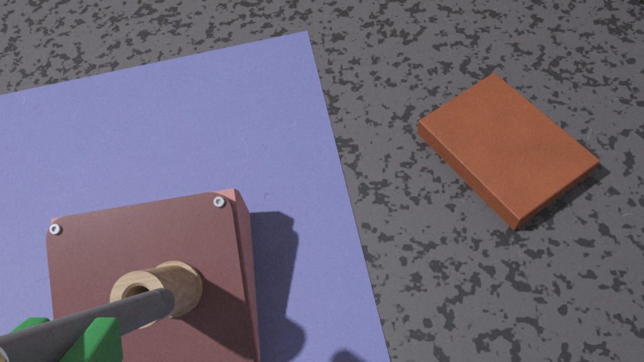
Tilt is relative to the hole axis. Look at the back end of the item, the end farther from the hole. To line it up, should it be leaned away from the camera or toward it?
Toward it
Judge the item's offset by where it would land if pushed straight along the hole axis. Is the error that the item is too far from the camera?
No
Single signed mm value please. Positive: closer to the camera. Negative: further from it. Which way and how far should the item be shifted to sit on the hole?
-14.8
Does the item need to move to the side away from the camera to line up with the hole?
Yes
